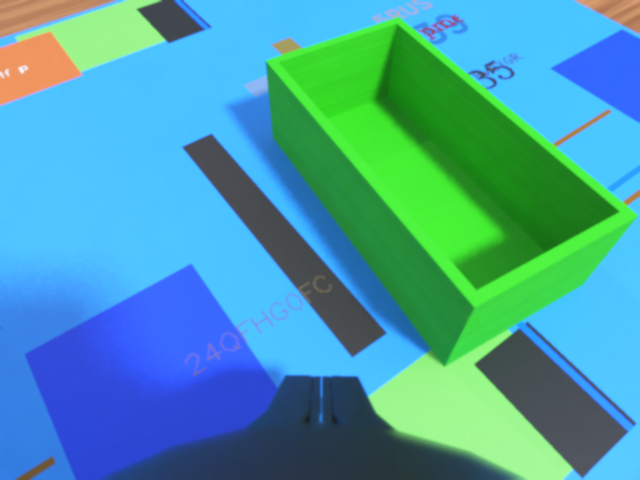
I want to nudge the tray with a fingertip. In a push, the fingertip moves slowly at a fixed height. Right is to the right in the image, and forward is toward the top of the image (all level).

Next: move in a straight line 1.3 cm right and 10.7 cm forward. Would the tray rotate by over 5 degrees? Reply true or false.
true
